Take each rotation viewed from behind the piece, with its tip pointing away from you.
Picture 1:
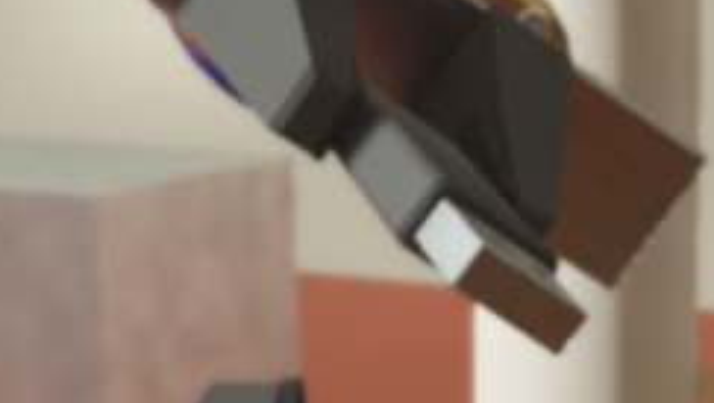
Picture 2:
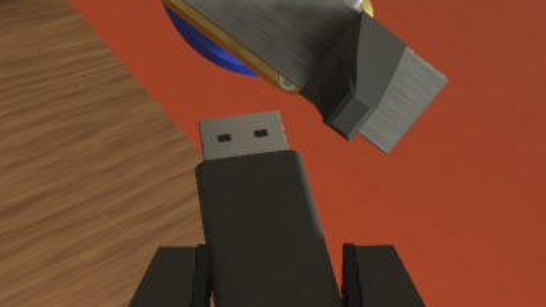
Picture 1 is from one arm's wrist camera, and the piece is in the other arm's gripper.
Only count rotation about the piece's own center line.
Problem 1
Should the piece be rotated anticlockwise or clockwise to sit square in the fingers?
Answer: Clockwise

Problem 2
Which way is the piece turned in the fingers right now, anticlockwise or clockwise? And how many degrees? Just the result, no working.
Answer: Anticlockwise, 3°

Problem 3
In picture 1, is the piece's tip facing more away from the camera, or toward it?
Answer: Toward
